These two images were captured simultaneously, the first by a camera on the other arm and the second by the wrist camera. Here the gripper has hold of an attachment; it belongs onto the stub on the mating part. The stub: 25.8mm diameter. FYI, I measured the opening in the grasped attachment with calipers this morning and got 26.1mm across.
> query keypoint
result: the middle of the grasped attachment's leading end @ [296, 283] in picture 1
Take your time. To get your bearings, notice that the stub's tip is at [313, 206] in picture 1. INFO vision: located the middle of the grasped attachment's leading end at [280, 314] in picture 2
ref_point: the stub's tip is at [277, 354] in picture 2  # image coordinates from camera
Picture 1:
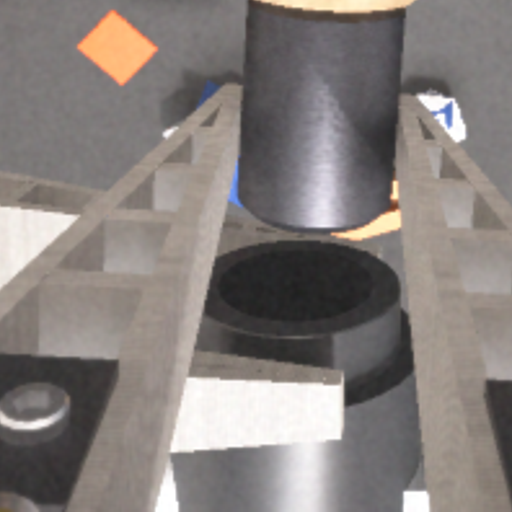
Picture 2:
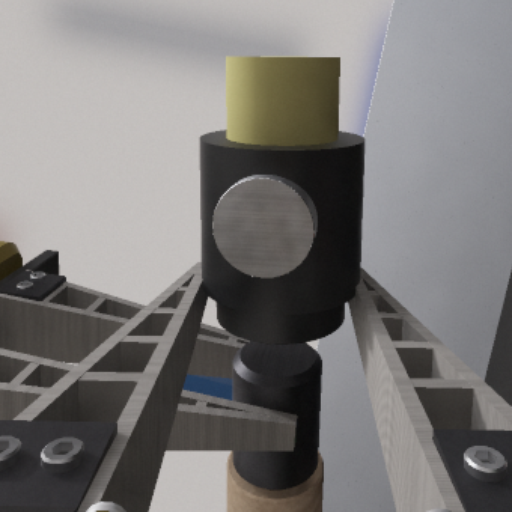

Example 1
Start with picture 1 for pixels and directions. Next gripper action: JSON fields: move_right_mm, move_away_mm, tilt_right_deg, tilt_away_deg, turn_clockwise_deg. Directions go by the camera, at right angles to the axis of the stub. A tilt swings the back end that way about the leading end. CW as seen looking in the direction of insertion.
{"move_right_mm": 2.1, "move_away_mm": -0.9, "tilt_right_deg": -3, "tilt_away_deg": 1, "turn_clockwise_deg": 0}
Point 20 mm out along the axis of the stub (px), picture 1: [306, 320]
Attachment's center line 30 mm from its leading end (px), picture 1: [294, 452]
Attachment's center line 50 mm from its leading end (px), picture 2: [282, 136]
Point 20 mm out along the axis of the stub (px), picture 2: [279, 290]
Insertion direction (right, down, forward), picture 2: [-0.02, 0.97, 0.23]
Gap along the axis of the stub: 14.0 mm
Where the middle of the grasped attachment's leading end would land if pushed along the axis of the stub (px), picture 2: [279, 359]
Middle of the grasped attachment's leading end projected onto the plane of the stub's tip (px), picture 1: [301, 203]
